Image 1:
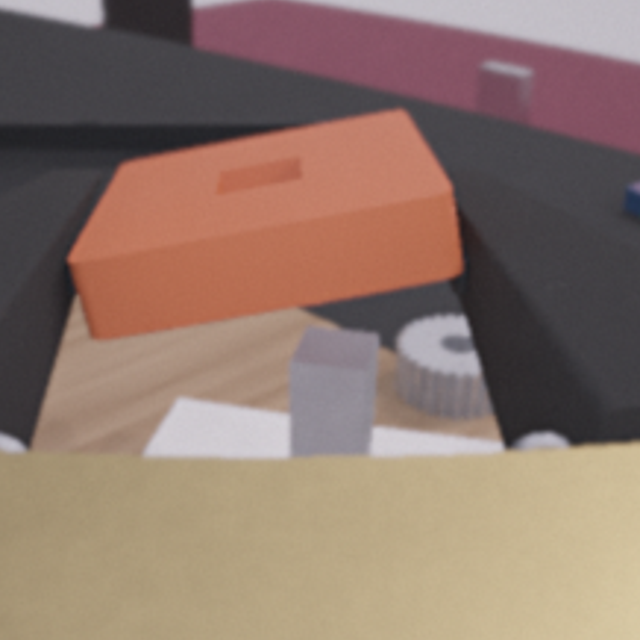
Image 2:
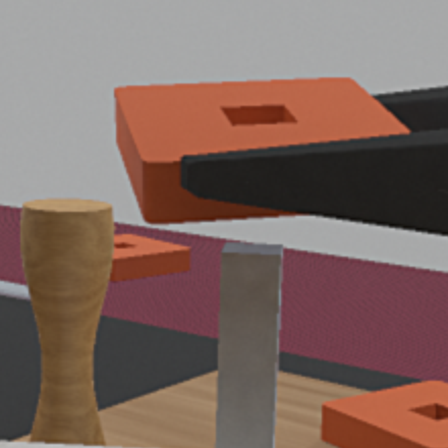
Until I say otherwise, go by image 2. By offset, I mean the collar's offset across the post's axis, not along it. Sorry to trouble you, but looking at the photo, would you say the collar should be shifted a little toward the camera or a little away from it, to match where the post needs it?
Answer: away
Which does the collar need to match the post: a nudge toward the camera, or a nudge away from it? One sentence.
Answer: It needs a nudge away from the camera.
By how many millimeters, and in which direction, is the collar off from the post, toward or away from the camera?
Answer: 8.2 mm toward the camera
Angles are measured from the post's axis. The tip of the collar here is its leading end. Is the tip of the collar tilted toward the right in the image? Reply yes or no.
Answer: yes
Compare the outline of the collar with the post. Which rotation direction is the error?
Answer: Counterclockwise
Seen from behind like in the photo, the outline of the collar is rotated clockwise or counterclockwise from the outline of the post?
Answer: counterclockwise
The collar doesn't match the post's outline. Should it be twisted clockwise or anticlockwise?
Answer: clockwise
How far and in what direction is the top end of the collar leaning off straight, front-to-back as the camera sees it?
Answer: 12° toward the camera
